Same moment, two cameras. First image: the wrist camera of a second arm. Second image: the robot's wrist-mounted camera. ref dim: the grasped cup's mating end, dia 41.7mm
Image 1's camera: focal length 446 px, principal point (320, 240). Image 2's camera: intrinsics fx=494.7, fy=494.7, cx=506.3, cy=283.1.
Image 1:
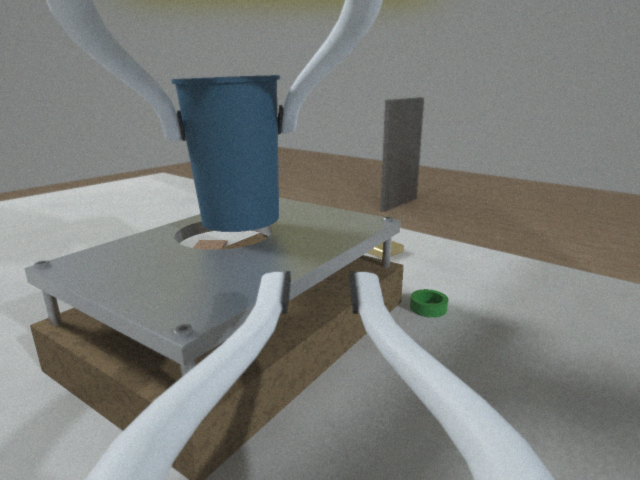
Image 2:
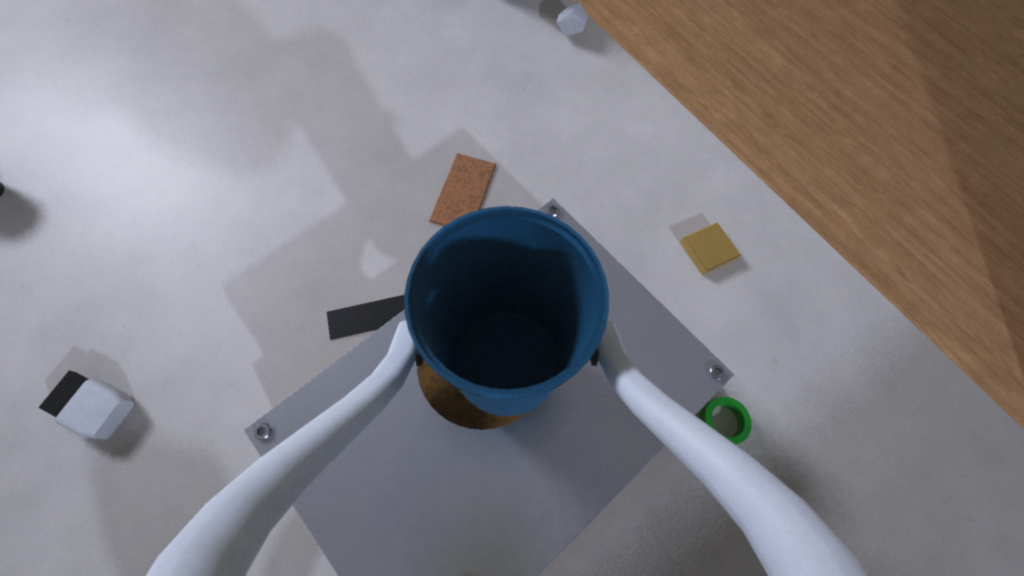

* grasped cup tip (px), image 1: (241, 219)
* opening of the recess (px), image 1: (224, 232)
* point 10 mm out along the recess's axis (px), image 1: (222, 214)
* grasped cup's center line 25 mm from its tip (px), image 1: (236, 174)
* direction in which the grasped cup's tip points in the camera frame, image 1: [0.04, 0.93, 0.36]
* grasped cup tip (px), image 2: (506, 361)
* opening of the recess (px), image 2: (482, 362)
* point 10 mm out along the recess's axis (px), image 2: (482, 356)
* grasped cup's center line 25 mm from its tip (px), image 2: (506, 344)
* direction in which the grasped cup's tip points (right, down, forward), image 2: [0.00, 0.38, 0.93]
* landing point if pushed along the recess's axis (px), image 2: (506, 365)
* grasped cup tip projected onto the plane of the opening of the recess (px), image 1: (242, 231)
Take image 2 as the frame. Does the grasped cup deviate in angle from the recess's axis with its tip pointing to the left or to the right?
right
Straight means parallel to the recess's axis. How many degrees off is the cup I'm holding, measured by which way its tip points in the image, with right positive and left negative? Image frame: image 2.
2°
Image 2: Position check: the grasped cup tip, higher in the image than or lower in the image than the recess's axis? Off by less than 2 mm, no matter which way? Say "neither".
neither
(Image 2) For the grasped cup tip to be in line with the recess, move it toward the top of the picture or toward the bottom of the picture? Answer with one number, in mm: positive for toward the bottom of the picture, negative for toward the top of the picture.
-1.4
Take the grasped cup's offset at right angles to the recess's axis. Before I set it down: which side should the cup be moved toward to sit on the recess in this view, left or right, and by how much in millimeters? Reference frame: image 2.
Left, 9.6 millimeters
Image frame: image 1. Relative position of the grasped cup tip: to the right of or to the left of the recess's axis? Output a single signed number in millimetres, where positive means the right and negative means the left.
9.6
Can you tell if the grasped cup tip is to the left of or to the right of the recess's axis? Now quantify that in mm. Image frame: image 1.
9.6 mm right
